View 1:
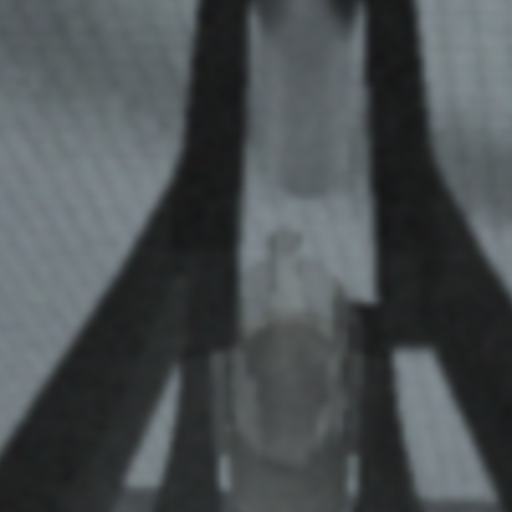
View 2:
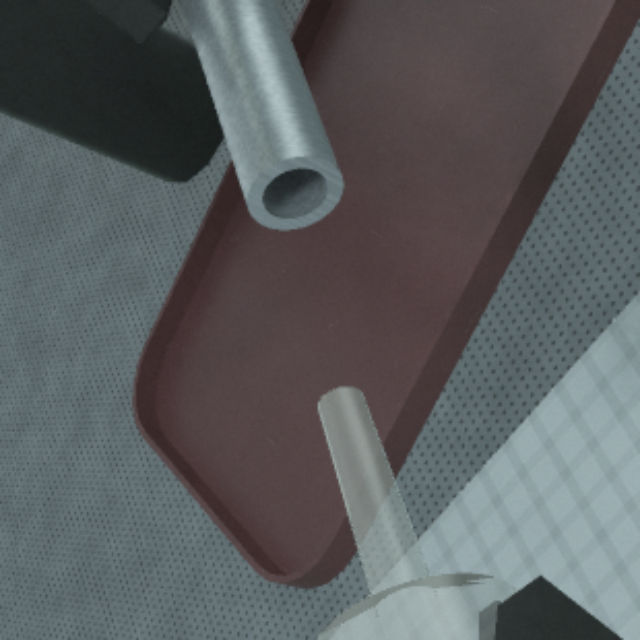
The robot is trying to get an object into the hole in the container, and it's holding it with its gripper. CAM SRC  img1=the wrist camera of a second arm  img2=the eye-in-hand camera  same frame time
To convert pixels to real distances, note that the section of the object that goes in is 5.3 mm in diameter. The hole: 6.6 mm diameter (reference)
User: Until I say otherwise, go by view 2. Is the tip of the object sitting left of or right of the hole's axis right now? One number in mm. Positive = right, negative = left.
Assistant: -2.3
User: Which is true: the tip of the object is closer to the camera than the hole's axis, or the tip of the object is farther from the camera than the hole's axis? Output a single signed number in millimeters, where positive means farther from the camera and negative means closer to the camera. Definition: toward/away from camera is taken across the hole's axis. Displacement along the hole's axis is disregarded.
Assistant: +1.7
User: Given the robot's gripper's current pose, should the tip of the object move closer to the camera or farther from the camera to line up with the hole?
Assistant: closer
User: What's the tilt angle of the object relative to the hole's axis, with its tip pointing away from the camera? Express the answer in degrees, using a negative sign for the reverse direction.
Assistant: 0
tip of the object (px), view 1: [285, 241]
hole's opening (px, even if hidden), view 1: [307, 160]
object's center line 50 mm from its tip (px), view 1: [288, 374]
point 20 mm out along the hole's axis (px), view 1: [307, 230]
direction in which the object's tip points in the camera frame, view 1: [0.00, -0.61, -0.79]
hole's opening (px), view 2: [295, 194]
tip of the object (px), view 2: [340, 401]
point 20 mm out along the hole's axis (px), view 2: [349, 349]
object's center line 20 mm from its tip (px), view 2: [401, 587]
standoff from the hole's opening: 24.0 mm
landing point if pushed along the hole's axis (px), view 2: [277, 213]
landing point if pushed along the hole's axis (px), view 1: [283, 159]
